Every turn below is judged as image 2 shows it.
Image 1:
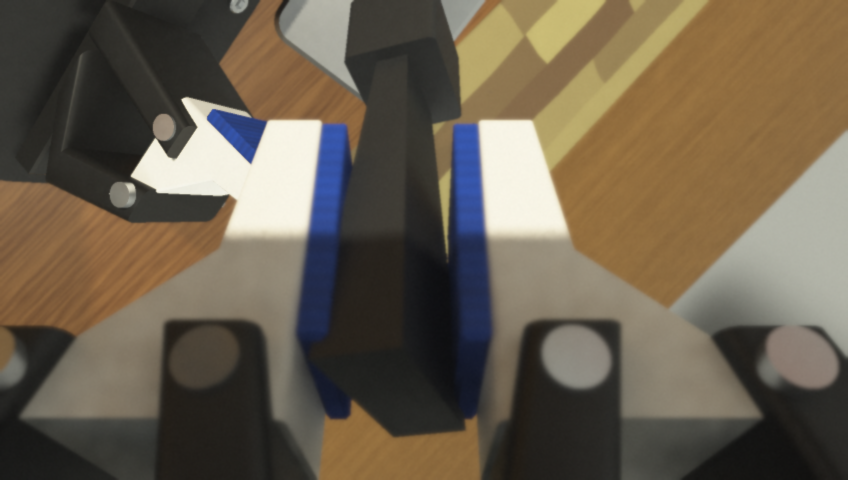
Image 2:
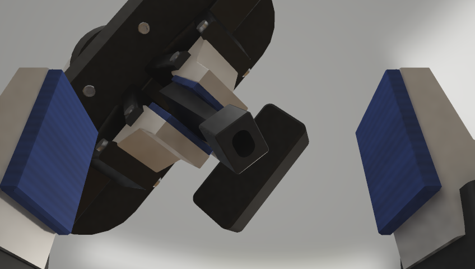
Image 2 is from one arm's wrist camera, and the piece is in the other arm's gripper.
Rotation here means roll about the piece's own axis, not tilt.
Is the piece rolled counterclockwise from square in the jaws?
No
